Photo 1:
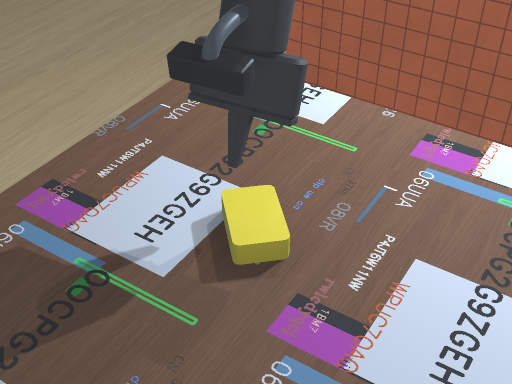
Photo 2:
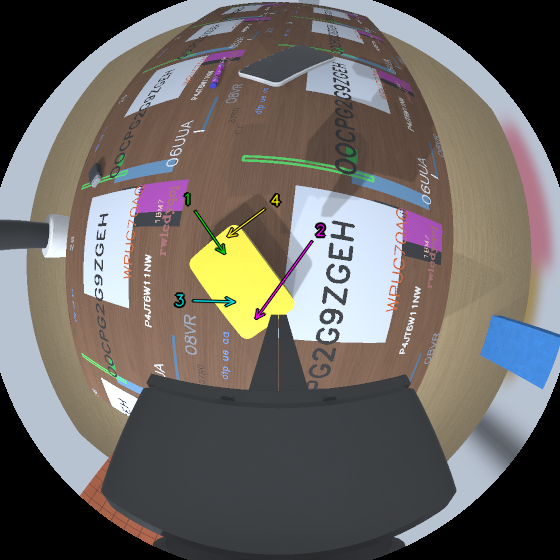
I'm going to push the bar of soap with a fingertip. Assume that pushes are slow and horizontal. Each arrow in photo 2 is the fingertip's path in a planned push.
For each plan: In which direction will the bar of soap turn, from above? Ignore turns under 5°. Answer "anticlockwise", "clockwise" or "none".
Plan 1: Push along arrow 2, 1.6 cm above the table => clockwise
